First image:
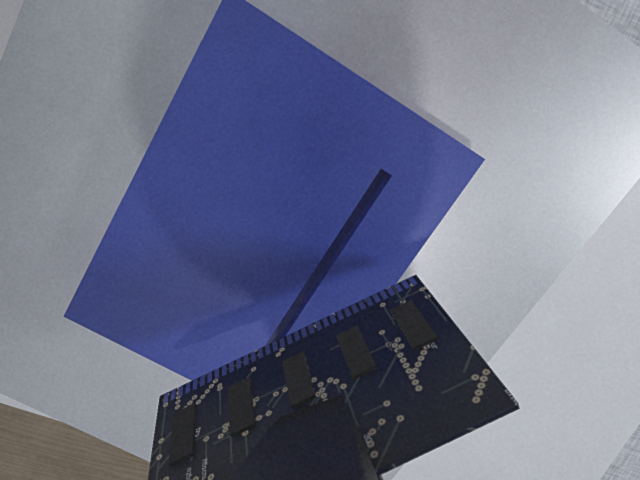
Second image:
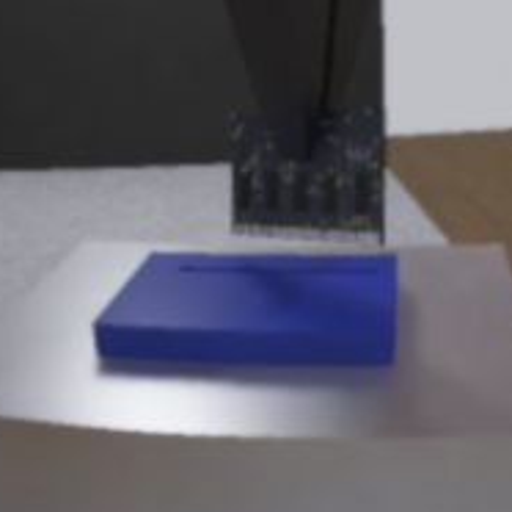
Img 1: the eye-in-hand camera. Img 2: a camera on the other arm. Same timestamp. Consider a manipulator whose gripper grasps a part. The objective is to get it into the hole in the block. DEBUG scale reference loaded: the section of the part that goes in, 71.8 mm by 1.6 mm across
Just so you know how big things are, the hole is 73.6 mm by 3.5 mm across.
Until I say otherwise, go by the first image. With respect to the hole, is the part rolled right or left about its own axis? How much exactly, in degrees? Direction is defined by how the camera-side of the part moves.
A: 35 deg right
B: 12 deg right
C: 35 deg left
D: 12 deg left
A
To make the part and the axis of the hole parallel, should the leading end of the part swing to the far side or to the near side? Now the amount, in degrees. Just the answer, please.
Far side, 6 deg
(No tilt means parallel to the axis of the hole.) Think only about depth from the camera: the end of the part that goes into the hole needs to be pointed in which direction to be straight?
Away from the camera
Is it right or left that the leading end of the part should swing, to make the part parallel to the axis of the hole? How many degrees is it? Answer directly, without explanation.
Right, 11 deg
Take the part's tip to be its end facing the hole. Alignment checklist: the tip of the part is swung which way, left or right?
left
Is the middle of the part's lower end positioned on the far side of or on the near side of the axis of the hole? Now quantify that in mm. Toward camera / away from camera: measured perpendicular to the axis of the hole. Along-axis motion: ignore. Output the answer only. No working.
Far side, 9.0 mm
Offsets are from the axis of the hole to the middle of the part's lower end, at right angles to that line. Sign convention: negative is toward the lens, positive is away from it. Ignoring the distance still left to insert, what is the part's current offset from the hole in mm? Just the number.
9.0
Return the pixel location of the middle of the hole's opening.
(311, 286)
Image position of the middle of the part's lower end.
(289, 336)
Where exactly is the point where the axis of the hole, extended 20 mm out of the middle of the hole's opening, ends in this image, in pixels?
(310, 320)
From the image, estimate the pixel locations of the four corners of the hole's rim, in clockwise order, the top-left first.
(381, 168), (392, 175), (250, 388), (240, 383)
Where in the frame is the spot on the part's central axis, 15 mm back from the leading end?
(298, 375)
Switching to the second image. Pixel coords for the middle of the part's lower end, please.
(303, 240)
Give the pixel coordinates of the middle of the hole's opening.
(276, 271)
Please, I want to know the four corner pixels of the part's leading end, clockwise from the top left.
(234, 234), (237, 234), (381, 245), (379, 245)
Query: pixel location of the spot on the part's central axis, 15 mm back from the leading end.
(302, 198)
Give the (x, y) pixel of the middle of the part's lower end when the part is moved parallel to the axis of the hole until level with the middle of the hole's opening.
(304, 271)
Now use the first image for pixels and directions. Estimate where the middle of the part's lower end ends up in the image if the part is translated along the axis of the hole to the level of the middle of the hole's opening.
(291, 315)
